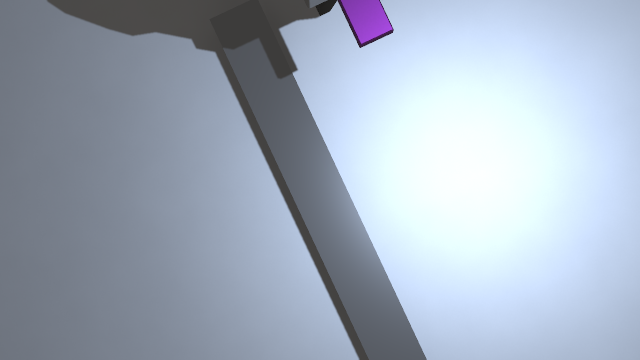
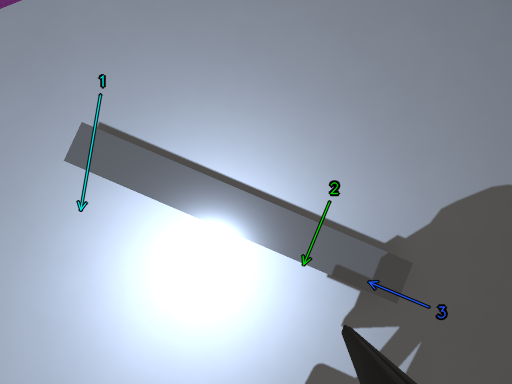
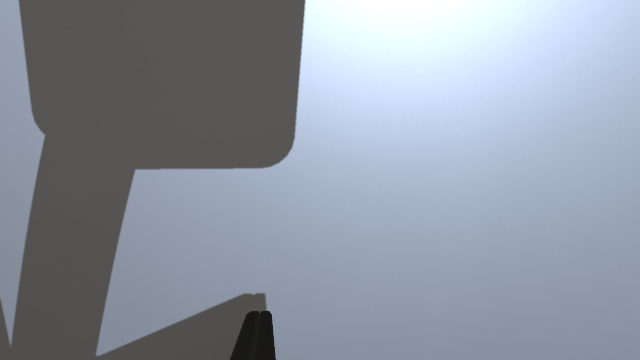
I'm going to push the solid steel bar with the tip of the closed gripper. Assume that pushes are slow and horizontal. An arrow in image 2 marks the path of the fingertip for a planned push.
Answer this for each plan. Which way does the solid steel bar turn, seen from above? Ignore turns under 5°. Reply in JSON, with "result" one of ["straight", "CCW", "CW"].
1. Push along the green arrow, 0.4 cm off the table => {"result": "CW"}
